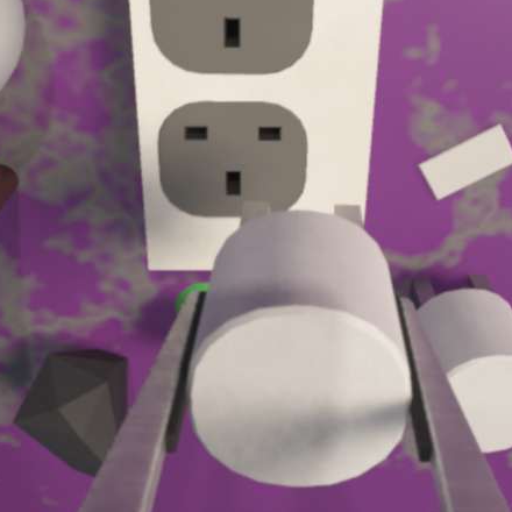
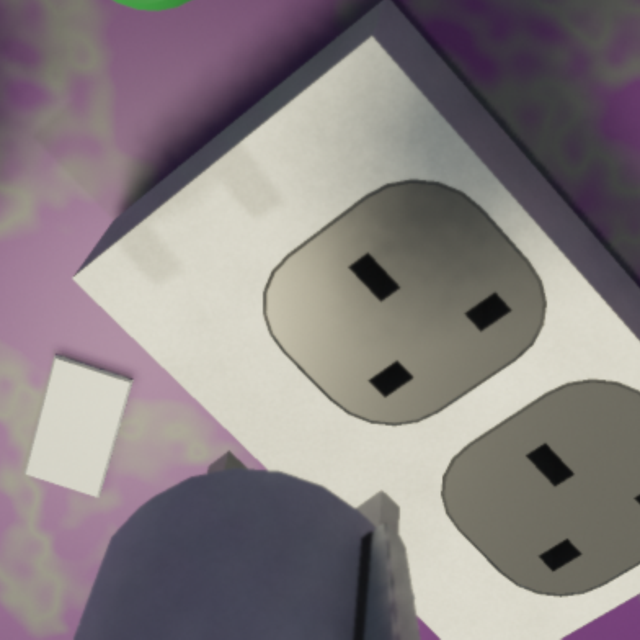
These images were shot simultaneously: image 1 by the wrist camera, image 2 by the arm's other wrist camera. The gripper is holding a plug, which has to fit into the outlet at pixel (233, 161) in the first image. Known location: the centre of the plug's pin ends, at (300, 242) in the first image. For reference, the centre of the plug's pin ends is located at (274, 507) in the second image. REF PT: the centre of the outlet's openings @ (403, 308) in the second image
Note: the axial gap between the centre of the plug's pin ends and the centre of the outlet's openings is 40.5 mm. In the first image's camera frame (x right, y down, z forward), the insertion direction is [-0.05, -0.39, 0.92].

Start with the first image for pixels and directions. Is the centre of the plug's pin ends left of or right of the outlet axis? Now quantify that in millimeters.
right, 18.1 mm
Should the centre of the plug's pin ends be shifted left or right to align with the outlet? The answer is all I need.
left
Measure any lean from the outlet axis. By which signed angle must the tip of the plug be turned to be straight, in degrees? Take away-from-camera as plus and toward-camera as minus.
-2°
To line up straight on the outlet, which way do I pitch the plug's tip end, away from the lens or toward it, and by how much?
Toward the lens, 2°
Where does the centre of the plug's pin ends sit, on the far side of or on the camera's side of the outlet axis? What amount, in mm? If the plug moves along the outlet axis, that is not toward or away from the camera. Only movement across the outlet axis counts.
far side, 2.3 mm
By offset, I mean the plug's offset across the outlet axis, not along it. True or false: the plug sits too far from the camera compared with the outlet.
True
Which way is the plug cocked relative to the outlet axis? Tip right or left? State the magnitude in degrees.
right, 4°
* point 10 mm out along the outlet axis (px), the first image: (232, 177)
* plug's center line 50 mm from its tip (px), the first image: (298, 396)
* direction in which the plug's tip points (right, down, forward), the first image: [0.02, -0.36, 0.93]
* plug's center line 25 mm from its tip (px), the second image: (251, 632)
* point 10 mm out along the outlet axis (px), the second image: (397, 338)
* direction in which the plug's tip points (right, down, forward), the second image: [0.00, -0.36, 0.93]
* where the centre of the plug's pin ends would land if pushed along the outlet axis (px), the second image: (318, 356)
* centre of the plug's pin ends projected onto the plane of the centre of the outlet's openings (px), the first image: (292, 167)
